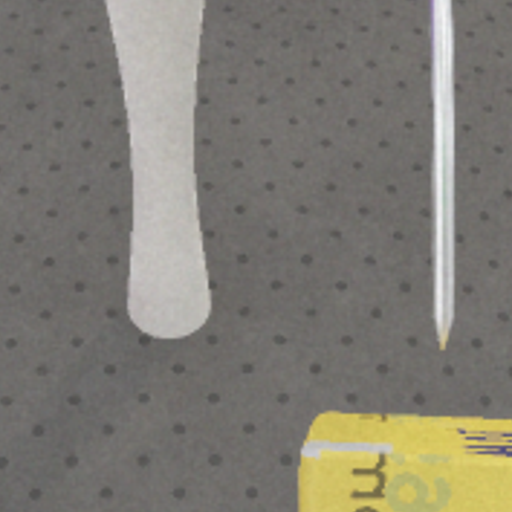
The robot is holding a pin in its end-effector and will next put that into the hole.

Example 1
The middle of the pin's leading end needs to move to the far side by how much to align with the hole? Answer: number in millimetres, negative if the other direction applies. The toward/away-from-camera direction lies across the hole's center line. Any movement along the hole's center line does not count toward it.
-7.9

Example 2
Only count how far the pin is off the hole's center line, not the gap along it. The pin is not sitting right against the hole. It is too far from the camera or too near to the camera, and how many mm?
Too far from the camera, by 7.9 mm.
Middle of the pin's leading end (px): x=442, y=349
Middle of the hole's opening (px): x=452, y=425
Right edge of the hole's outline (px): x=468, y=426
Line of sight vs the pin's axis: 87°
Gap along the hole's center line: 8.7 mm
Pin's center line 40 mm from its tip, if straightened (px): x=442, y=48
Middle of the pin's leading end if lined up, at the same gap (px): x=454, y=357
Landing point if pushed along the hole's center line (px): x=440, y=414
